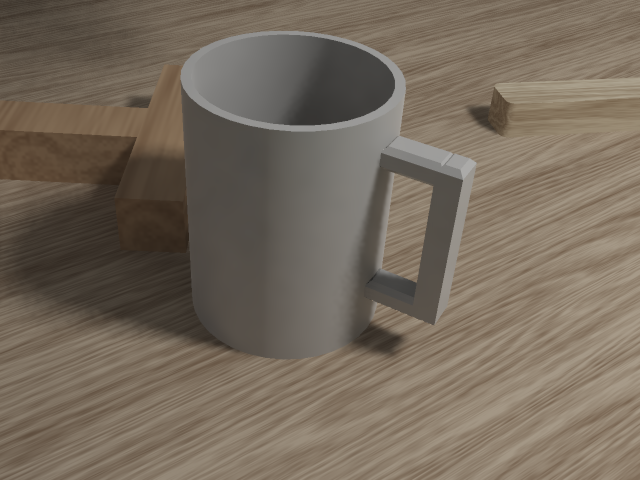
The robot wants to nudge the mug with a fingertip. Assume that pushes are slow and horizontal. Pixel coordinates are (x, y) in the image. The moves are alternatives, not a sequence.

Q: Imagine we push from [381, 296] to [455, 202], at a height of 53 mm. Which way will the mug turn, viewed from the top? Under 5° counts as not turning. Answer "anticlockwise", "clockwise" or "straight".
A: anticlockwise

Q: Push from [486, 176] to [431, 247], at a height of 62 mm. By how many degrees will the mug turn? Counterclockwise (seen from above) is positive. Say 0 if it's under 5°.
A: -29

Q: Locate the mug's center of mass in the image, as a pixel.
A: [303, 214]
